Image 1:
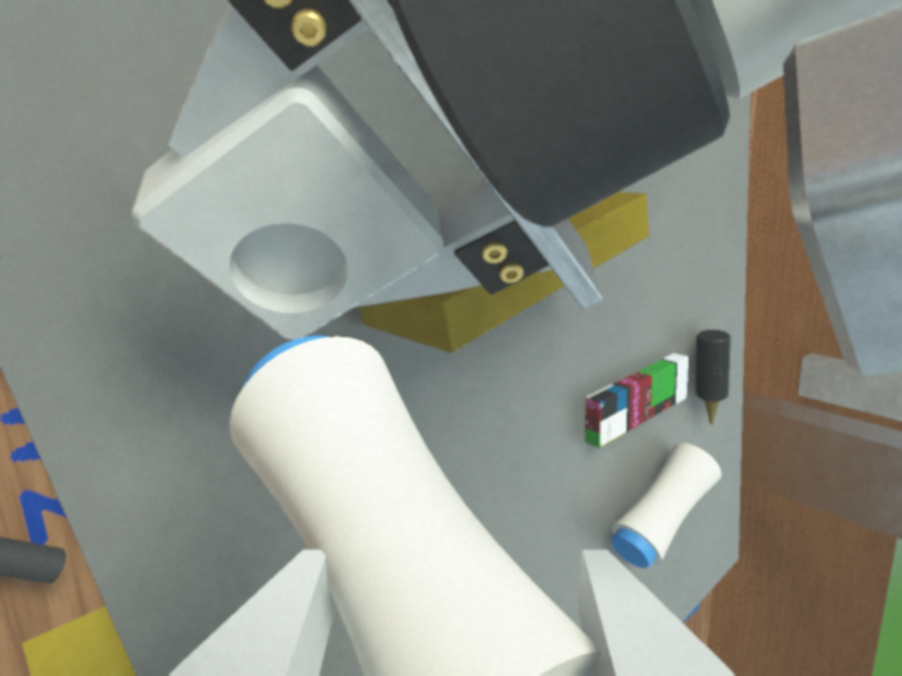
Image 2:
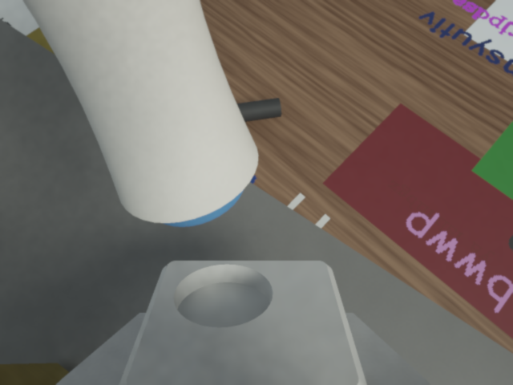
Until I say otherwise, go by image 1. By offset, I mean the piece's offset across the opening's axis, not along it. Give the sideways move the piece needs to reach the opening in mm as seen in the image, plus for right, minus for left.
-3 mm
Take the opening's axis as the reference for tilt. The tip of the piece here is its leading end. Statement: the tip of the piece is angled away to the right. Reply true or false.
false
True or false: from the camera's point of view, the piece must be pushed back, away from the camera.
False
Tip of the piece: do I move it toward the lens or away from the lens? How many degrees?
Toward the lens, 7°
